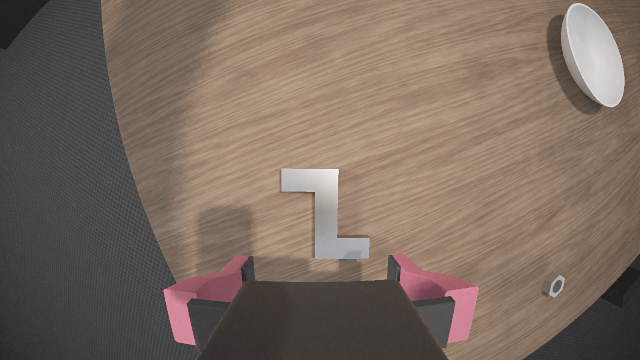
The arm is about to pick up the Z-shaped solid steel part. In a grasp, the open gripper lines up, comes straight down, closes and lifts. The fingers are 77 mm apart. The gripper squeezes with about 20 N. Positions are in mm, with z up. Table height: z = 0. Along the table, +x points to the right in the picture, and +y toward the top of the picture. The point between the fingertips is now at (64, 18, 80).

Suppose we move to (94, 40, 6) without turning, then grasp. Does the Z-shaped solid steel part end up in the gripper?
Yes.

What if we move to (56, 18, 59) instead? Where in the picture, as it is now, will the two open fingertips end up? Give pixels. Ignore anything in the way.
(250, 259) and (367, 259)

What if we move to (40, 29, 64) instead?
(222, 245) and (343, 246)

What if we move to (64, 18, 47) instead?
(265, 254) and (376, 253)

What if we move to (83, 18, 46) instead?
(291, 254) and (401, 252)
